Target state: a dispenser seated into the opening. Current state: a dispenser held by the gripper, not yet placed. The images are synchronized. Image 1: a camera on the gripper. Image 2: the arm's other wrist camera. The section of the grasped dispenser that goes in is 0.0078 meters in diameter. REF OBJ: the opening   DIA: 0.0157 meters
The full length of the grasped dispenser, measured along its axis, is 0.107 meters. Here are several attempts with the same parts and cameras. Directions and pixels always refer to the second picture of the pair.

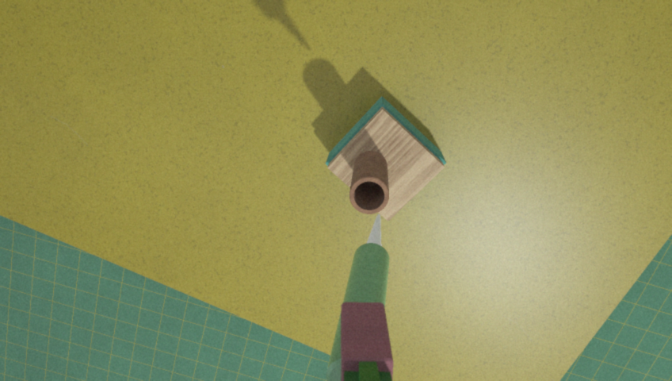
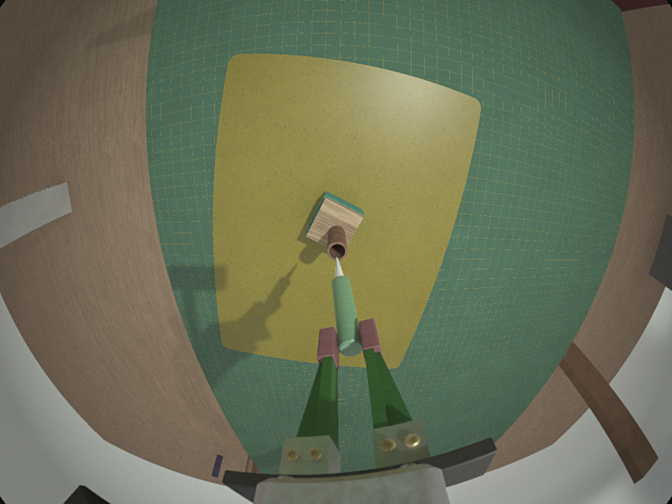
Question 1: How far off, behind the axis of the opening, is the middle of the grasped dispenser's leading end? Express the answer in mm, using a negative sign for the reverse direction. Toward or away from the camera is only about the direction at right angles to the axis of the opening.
-5
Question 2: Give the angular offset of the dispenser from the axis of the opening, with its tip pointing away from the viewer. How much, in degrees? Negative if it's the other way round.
-3
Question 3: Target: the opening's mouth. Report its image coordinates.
(337, 251)
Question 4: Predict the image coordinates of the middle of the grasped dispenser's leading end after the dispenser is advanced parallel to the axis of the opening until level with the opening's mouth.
(336, 247)

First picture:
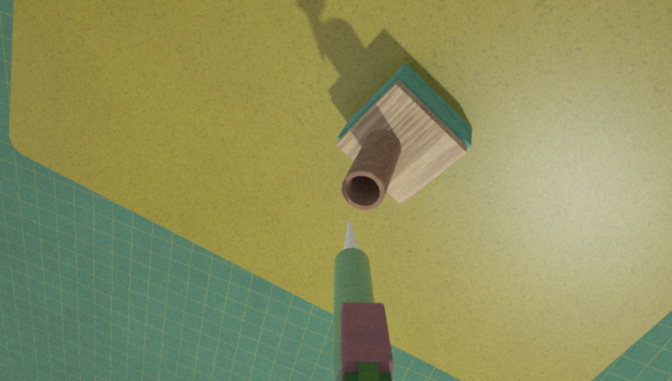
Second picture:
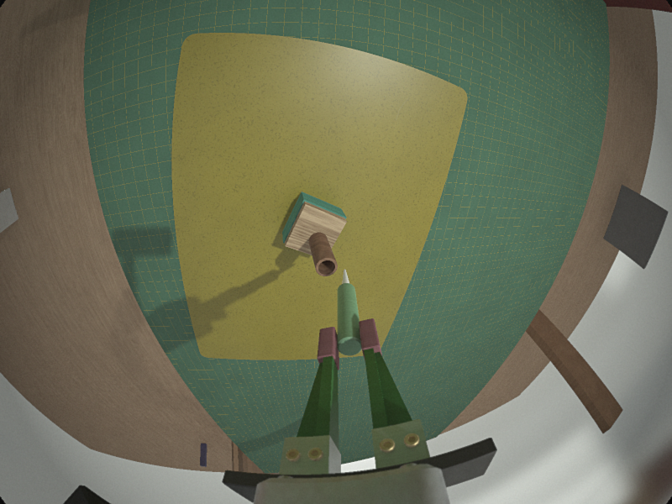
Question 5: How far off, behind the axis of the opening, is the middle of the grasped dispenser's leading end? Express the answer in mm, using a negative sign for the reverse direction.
6
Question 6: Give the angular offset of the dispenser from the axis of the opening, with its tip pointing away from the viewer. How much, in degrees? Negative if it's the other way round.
15
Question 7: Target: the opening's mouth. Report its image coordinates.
(326, 267)
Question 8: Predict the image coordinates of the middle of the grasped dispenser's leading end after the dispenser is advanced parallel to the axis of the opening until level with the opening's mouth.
(343, 267)

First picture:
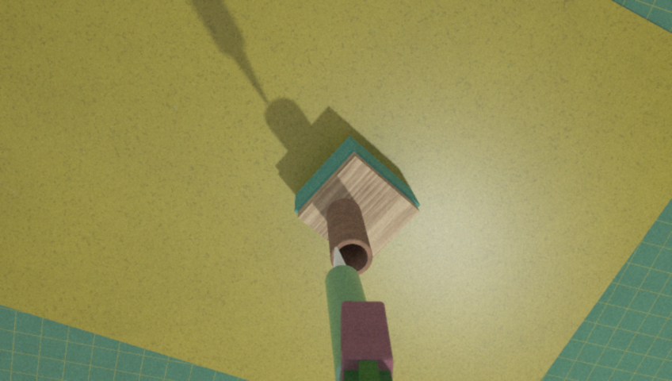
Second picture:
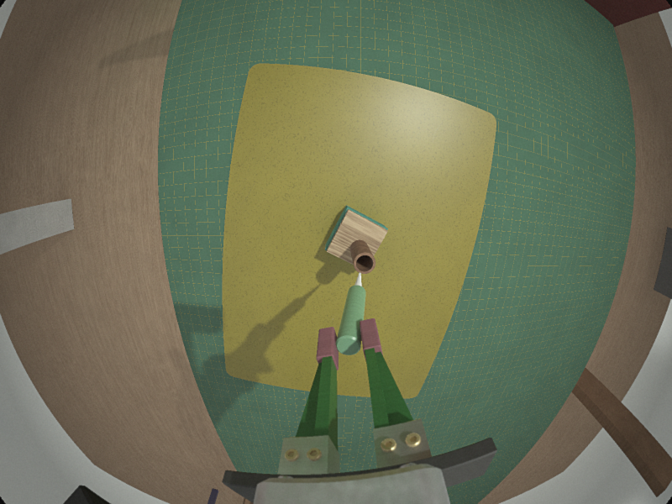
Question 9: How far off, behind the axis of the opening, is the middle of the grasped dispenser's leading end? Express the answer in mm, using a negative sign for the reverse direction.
7
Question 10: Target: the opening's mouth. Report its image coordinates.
(364, 263)
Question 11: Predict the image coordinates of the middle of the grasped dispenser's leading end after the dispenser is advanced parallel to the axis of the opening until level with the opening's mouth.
(359, 272)

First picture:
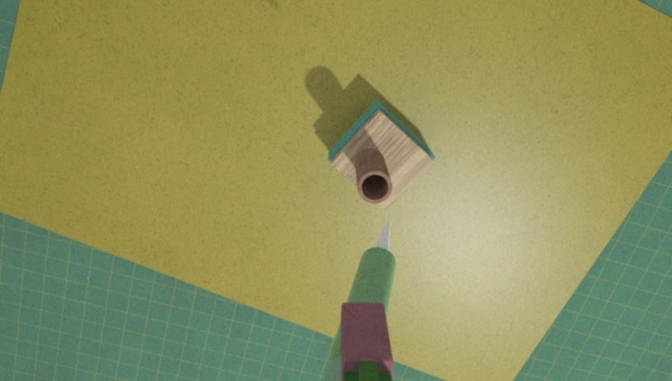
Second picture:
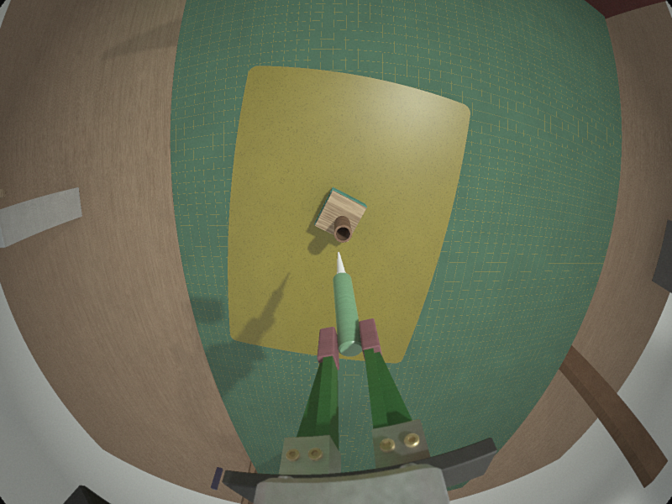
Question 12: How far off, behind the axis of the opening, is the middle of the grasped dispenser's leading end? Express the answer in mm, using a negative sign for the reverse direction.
-1
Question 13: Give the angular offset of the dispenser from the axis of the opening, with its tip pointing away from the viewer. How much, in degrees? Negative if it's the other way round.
-11
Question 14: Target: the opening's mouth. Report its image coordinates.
(343, 233)
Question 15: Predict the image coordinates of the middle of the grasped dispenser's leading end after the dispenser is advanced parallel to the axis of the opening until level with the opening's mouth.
(338, 233)

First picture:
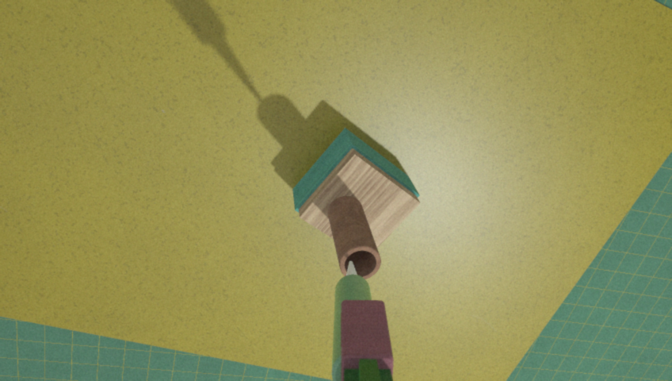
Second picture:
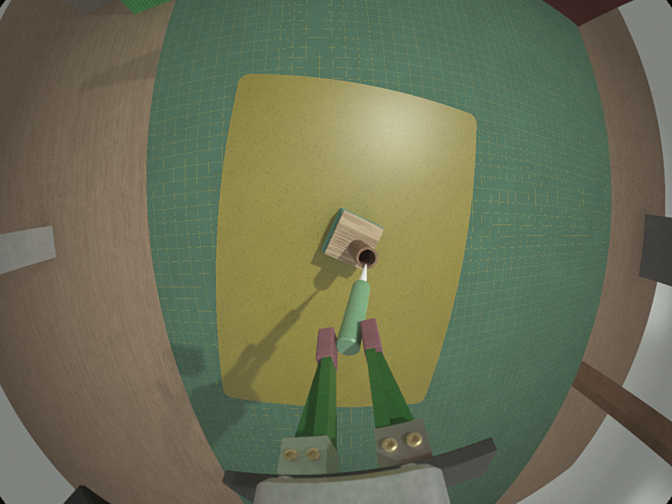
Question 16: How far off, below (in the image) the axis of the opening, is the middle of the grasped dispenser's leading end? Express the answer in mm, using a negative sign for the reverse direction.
6
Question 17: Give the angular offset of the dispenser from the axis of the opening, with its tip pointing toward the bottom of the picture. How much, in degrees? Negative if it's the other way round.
-12
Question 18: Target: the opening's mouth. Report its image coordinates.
(367, 258)
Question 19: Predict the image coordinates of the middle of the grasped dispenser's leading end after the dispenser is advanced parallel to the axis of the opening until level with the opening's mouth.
(365, 264)

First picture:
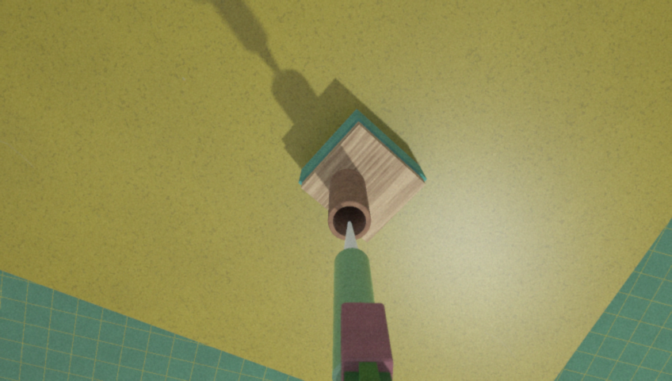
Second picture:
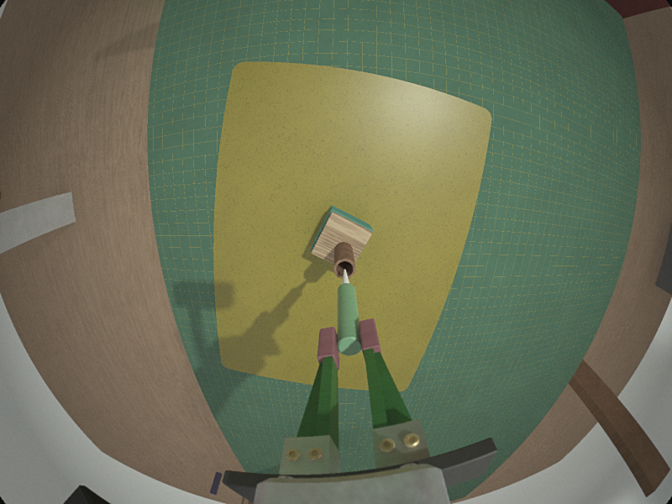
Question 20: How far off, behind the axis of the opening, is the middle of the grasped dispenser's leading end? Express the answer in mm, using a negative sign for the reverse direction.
0
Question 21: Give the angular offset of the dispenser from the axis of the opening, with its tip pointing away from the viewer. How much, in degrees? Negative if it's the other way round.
0
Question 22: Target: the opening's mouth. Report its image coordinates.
(344, 269)
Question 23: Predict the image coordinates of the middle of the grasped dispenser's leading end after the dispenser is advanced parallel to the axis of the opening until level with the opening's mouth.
(344, 269)
